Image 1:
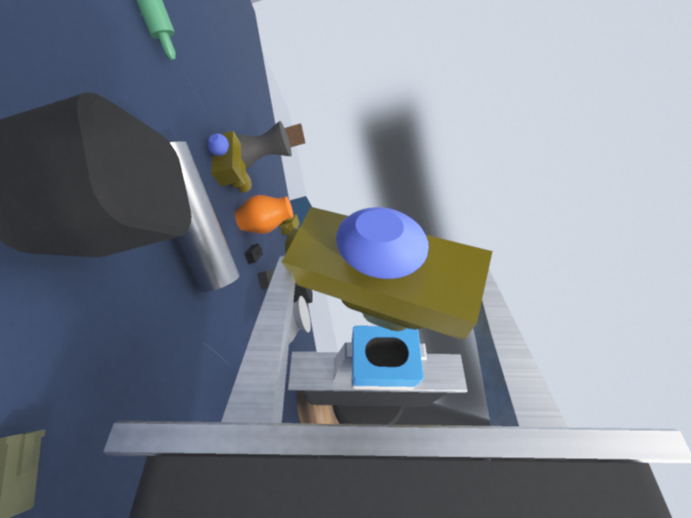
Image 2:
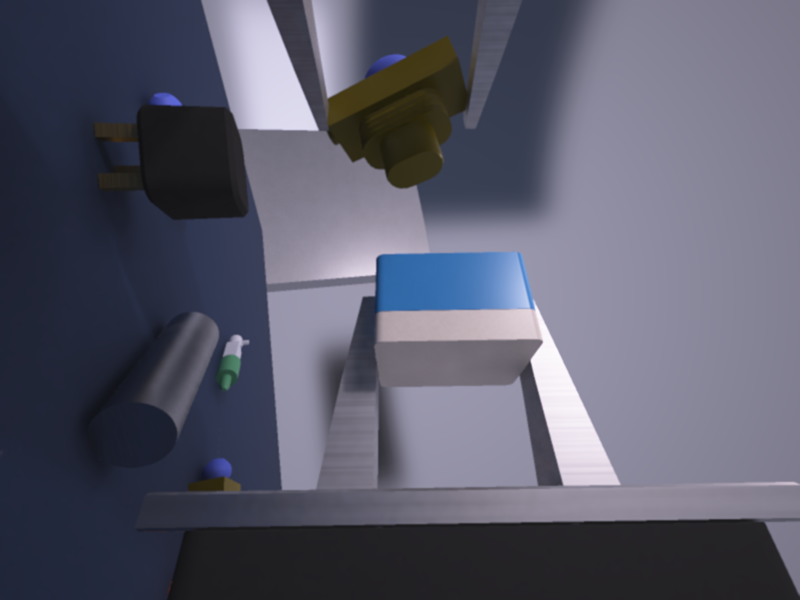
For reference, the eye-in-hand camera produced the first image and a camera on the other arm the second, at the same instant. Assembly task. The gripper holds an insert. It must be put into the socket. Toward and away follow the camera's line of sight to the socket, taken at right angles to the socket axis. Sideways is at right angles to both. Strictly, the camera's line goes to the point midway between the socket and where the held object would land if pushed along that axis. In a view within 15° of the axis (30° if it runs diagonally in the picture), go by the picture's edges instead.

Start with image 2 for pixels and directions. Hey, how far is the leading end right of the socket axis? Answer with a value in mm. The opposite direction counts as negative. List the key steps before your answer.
Leading end at [415, 171], socket at [444, 285]
Gap along the axis ≈ 50.2 mm
Pushed straight in, it lands at [421, 288]
Its miss has a component of 22.5 px left
Scale that way ≈ 3.59 px/mm
Offset = 22.5 / 3.59 = 6.3 mm
=> -6.3
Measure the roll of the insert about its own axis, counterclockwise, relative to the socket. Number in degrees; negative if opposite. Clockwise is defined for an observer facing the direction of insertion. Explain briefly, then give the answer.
Across its leading end, its midline runs from [389, 182] to [441, 159]
Matched to the socket, that would run from [387, 174] to [442, 167]
So it's rolled about 22° clockwise
=> -22
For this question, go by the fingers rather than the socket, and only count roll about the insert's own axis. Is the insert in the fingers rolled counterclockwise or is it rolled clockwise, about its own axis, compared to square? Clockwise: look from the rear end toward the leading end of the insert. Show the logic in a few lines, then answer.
Across its leading end, its midline runs from [389, 182] to [441, 159]
Square in the fingers, that would run from [387, 174] to [442, 167]
So it's rolled about 21° clockwise
=> clockwise
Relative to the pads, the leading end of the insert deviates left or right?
right
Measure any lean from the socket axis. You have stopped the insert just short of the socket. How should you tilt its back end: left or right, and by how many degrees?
Right, 9°
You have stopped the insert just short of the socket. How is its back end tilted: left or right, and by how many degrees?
Left, 9°
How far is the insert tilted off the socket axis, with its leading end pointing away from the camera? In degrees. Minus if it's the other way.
+5
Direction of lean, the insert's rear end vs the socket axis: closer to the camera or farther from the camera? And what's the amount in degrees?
5° closer
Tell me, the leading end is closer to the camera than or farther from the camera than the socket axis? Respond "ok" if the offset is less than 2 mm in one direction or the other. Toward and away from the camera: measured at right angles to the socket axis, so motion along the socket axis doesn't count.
ok
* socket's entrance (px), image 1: [386, 351]
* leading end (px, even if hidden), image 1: [387, 311]
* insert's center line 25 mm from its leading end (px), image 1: [385, 287]
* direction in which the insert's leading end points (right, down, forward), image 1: [0.15, 0.48, 0.87]
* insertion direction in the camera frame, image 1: [-0.02, 0.55, 0.84]
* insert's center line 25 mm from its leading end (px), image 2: [402, 125]
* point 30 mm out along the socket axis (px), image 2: [436, 208]
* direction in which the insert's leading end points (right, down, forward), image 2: [0.18, 0.87, -0.47]
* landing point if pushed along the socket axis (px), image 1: [375, 348]
